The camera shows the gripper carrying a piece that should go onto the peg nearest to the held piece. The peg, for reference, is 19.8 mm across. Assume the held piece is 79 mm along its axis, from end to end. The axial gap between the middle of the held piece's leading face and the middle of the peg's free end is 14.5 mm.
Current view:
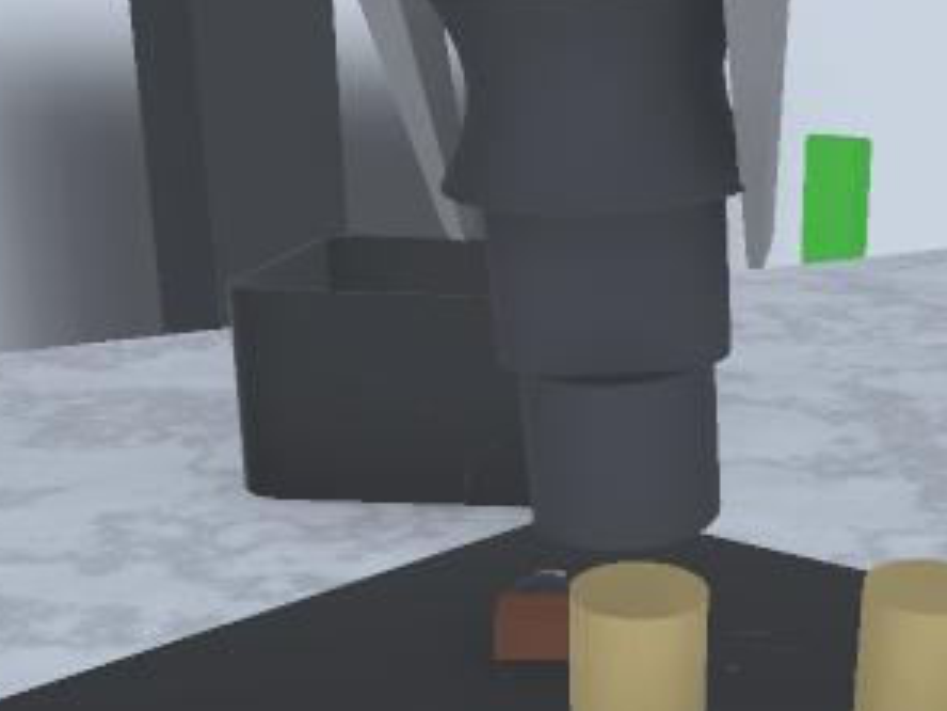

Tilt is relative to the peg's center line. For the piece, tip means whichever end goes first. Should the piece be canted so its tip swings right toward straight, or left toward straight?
Left
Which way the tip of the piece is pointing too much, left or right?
It points too much to the right.
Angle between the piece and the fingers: 20.3 degrees
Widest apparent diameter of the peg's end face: 139 px
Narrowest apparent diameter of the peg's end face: 58 px
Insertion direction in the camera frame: [-0.05, 0.89, 0.45]
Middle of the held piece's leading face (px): (627, 512)
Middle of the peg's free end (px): (638, 589)
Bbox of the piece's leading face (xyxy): [533, 475, 720, 552]
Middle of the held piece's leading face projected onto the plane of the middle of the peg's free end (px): (626, 609)
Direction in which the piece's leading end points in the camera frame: [0.02, 0.87, 0.48]
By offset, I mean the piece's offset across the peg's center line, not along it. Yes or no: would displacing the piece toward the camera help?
No
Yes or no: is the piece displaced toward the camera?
Yes
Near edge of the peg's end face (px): (638, 619)
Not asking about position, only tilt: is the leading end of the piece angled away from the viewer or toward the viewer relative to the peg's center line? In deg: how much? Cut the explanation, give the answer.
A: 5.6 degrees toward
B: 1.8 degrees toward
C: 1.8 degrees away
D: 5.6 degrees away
C
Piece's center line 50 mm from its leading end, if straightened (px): (629, 124)
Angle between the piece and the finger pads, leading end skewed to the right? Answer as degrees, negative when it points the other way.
+3.4
